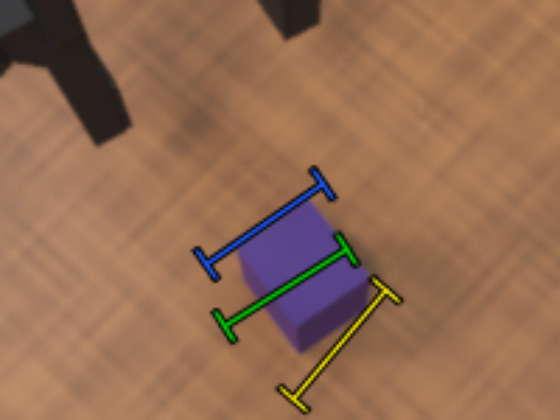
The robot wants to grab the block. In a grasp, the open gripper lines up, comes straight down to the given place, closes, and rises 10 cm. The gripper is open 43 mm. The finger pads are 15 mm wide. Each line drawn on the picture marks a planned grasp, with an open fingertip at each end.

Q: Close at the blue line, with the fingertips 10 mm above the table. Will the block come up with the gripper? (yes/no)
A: no
